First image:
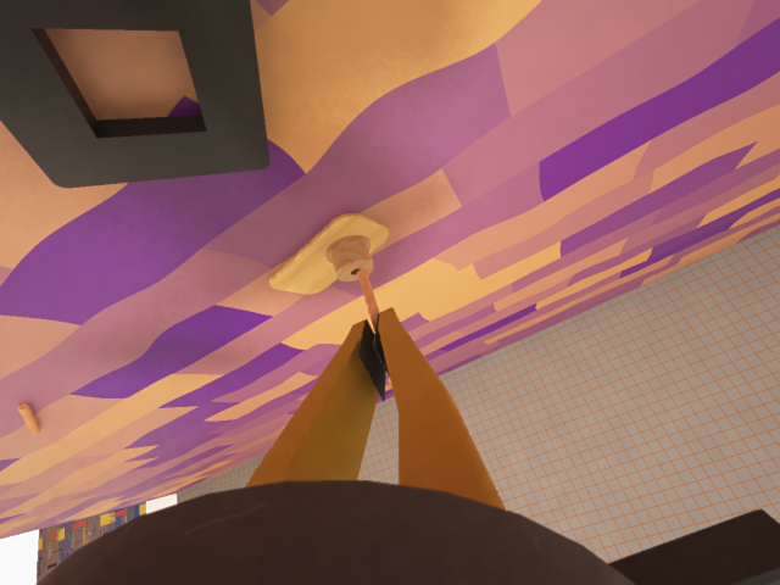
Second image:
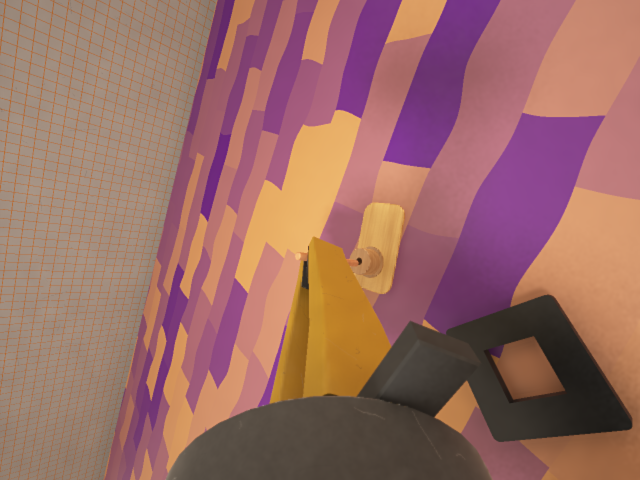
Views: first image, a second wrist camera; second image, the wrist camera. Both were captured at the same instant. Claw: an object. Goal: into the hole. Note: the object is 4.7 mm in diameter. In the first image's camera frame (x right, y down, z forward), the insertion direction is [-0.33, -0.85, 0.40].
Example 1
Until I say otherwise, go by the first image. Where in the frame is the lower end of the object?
(361, 270)

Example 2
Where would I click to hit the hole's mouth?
(356, 271)

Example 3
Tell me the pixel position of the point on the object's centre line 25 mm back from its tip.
(375, 317)

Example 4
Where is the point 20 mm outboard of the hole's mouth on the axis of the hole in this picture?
(368, 308)

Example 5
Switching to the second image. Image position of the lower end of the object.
(356, 263)

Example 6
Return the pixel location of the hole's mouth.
(359, 261)

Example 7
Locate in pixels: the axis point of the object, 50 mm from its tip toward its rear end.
(303, 256)

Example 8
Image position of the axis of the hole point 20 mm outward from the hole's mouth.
(339, 259)

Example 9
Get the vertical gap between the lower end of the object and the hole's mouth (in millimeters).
0.2 mm

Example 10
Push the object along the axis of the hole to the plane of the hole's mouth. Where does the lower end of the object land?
(356, 263)

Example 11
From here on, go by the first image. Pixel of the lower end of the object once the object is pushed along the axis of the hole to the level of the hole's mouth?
(361, 270)

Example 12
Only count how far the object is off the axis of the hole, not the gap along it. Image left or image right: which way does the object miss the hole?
Image right

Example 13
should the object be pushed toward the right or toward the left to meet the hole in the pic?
toward the left

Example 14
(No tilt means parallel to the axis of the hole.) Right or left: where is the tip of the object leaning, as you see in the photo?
right

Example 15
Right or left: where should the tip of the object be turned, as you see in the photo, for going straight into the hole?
left

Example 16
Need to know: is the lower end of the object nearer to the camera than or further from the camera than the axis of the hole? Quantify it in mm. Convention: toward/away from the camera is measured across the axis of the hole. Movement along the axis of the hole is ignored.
Further, 0.4 mm

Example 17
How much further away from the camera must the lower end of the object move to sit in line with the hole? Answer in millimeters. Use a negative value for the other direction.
-0.4

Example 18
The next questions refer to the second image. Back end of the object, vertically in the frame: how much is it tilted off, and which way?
2°, up
